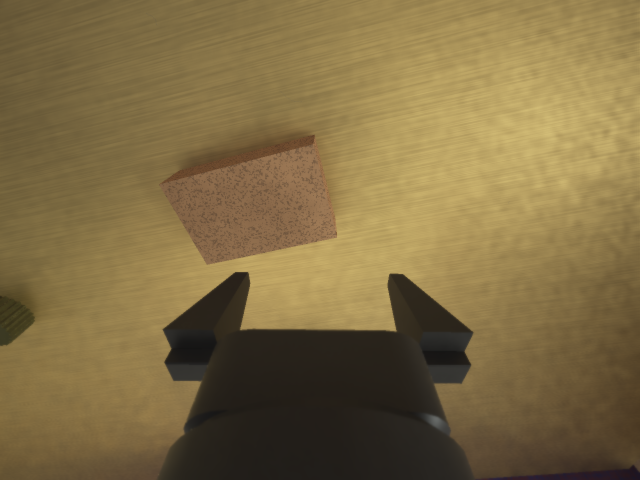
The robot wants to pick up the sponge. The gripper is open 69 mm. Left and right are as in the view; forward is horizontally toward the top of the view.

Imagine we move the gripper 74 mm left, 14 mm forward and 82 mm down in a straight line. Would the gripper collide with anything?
Yes.
